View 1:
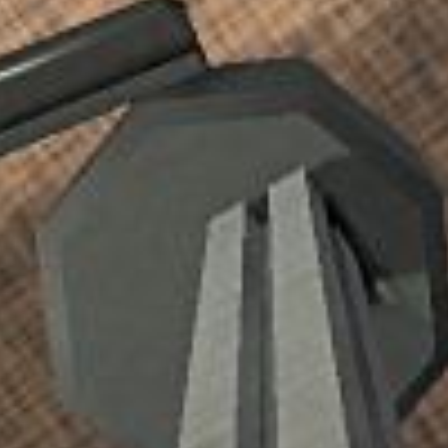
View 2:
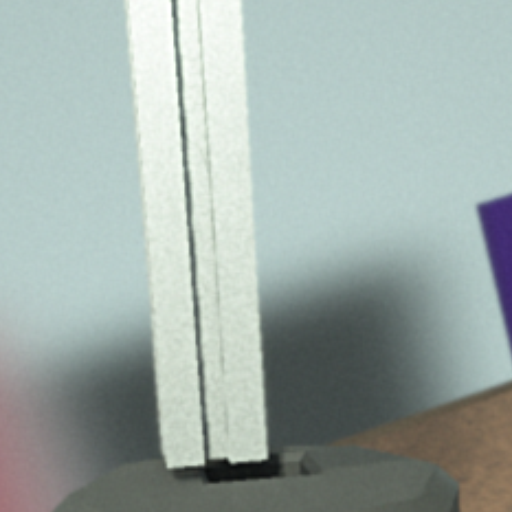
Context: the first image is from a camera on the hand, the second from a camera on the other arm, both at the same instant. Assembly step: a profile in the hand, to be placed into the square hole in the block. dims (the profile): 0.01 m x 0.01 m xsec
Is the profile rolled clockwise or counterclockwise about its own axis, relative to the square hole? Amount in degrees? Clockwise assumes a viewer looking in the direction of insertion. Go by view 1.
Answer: 1.1° counterclockwise
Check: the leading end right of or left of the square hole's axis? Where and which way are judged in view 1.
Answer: Left
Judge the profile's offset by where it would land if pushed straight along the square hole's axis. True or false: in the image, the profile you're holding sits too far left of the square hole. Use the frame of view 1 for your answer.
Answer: True
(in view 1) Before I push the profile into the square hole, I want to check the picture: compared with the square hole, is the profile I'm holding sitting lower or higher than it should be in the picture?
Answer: higher
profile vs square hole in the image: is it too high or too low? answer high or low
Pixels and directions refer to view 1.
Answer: high
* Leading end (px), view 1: (283, 240)
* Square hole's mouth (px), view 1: (307, 279)
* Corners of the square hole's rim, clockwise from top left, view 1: (229, 257), (330, 202), (384, 301), (284, 355)
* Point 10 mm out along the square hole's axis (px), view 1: (309, 300)
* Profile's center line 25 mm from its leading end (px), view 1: (287, 292)
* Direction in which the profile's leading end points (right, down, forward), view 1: [-0.03, -0.18, 0.98]
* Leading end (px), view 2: (212, 454)
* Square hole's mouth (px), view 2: (257, 466)
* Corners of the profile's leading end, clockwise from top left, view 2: (162, 449), (253, 442), (267, 459), (167, 467)
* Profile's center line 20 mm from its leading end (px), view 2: (198, 257)
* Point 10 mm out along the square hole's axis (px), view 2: (251, 372)
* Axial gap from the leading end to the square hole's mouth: 2 mm
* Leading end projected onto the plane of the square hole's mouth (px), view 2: (213, 470)
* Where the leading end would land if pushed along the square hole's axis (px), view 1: (283, 237)
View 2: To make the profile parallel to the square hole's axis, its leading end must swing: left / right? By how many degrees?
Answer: 0.0°
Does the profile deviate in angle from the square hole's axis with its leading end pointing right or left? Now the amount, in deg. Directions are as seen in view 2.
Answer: 0.0°
